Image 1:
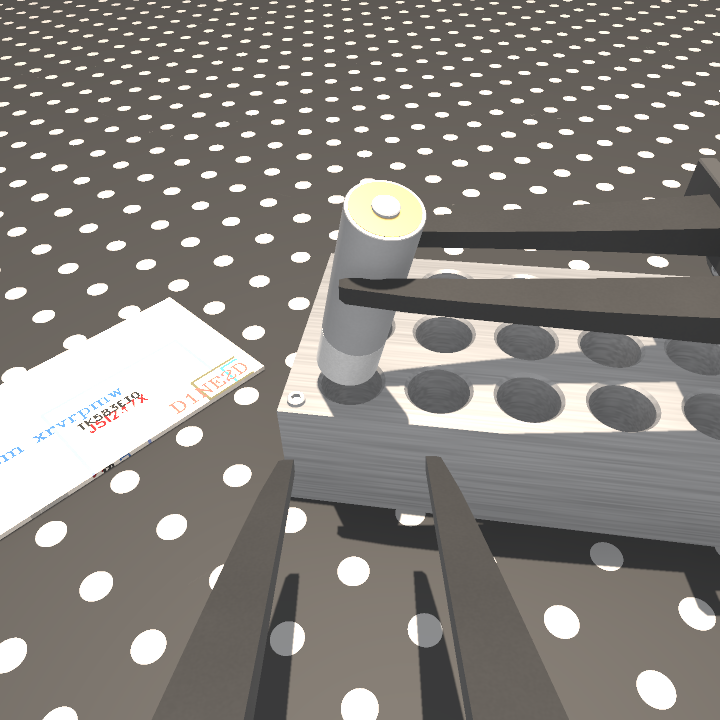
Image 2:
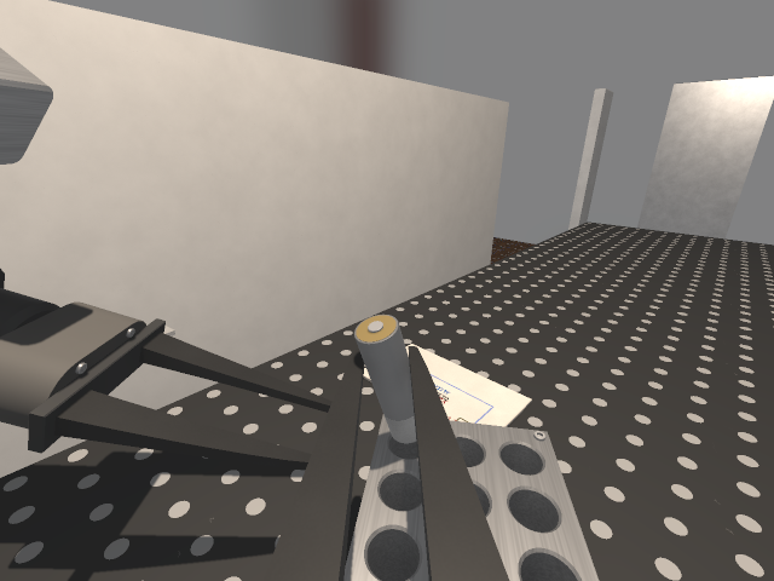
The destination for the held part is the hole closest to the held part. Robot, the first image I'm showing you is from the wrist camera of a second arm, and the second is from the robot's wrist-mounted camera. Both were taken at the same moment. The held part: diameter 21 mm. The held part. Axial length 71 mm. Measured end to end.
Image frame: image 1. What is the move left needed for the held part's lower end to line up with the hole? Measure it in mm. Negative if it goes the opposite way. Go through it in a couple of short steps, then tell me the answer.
Tip at (347, 359), hole at (351, 380)
Gap along the axis ≈ 9.9 mm
Pushed straight in, it lands at (348, 380)
Its miss has a component of 3.2 px left
Scale that way ≈ 2.87 px/mm
Offset = 3.2 / 2.87 = 1.1 mm
So: -1.1
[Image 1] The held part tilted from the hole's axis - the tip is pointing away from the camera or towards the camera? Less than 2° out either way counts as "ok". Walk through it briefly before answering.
If it were straight, the held part would be seen about 48° from end-on
It's seen about 33° from end-on
Its top leans 48 - 33 = 15° towards the camera, so its tip points away from the camera
So: Away
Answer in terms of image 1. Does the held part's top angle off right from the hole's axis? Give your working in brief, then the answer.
Tip at (347, 359)
50 mm back along its center line: (372, 261)
If it were straight, that would be at (340, 229)
The difference has a component of 29.3 px right
At about 3.57 px/mm, that's 29.3 / 3.57 = 8.2 mm
Its top leans asin(8.2 / 50) = 9° that way, so its tip points left
So: Yes
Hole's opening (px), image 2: (408, 442)
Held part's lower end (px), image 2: (409, 426)
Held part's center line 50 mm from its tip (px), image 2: (386, 360)
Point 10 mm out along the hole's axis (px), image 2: (409, 428)
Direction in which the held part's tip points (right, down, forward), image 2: [0.24, 0.83, 0.51]
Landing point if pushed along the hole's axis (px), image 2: (408, 441)
